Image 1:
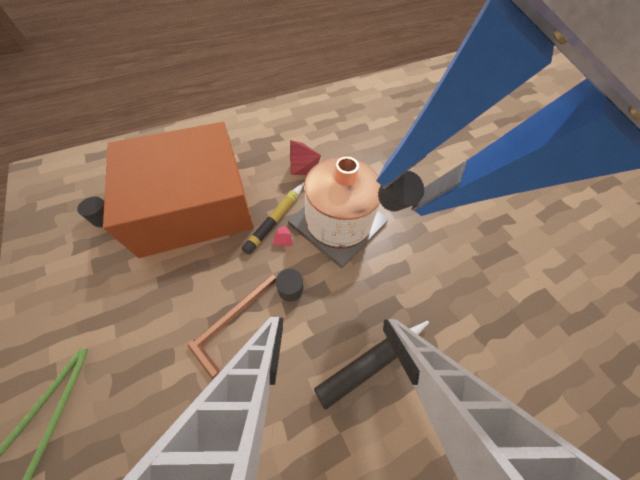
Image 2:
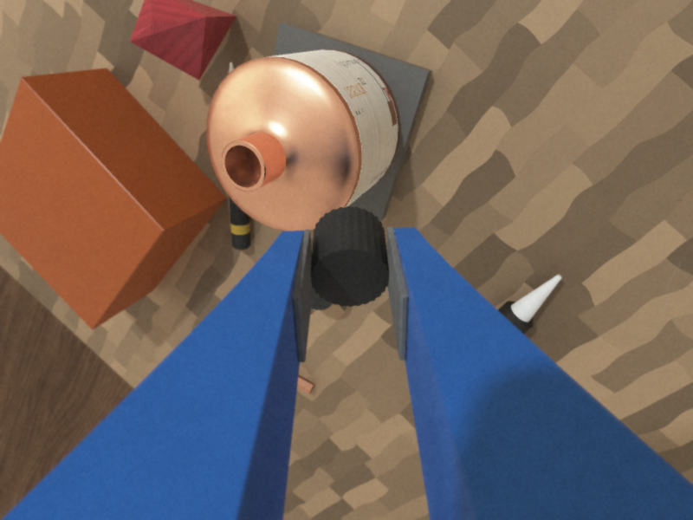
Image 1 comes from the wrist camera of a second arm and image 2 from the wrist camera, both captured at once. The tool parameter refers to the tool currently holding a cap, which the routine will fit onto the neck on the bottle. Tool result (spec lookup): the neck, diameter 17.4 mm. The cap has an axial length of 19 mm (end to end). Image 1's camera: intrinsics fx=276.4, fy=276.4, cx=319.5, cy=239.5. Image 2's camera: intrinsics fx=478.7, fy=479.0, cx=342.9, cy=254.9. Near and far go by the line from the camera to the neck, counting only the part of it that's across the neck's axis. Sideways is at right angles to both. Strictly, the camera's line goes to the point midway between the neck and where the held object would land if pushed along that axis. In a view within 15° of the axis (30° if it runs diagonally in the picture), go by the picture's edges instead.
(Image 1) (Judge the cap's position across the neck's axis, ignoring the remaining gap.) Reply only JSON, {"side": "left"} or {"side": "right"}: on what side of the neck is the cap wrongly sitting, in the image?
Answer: {"side": "right"}

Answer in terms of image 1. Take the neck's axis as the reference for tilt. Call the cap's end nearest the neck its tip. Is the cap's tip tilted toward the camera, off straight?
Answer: No.

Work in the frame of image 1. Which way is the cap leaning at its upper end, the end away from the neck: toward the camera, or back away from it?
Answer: Toward the camera

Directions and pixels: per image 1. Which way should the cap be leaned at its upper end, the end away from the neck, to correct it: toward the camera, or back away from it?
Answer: Back away from it

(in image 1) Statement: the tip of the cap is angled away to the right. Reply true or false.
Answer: false

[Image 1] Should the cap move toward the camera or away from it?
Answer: away

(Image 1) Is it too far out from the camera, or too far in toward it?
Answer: Too far in toward the camera, 23.9 mm.
